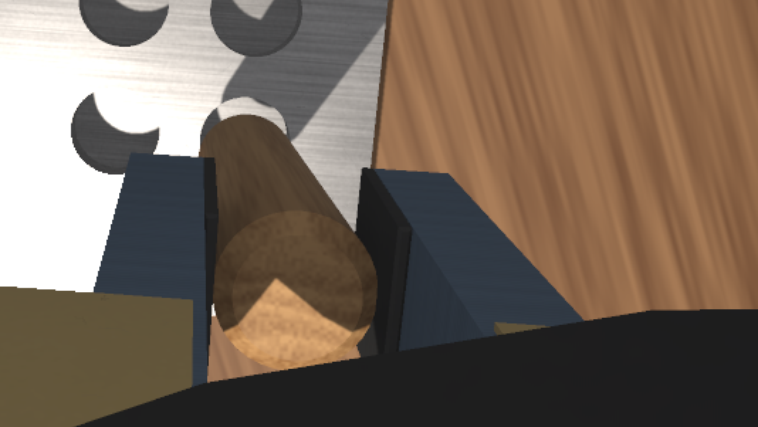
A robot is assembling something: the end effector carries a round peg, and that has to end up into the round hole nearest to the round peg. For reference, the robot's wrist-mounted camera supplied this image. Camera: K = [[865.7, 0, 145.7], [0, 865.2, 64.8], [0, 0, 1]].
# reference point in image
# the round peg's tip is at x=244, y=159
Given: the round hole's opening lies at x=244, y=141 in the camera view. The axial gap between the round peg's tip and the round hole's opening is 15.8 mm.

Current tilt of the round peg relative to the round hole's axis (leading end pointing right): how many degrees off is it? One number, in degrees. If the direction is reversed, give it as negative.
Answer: -1
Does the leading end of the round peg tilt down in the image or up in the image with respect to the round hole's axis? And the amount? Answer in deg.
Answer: Down, 1 degree
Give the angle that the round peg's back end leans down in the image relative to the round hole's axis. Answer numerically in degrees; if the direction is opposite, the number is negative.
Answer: -1
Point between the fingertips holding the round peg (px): x=281, y=238
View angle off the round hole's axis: 12 degrees
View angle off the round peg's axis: 12 degrees
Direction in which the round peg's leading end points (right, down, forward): [0.04, -0.09, 0.99]
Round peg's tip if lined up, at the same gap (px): x=249, y=159
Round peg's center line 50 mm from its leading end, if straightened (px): x=267, y=245
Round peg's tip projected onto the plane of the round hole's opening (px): x=240, y=141
